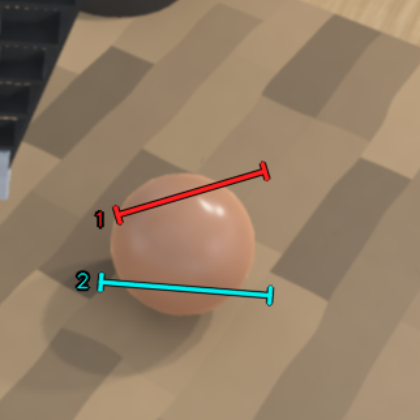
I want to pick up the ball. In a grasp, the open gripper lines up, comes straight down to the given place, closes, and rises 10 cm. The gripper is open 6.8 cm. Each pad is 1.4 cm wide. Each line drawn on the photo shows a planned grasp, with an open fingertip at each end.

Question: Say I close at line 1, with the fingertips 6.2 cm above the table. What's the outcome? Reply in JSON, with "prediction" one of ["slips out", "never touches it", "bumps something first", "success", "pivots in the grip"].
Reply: {"prediction": "never touches it"}
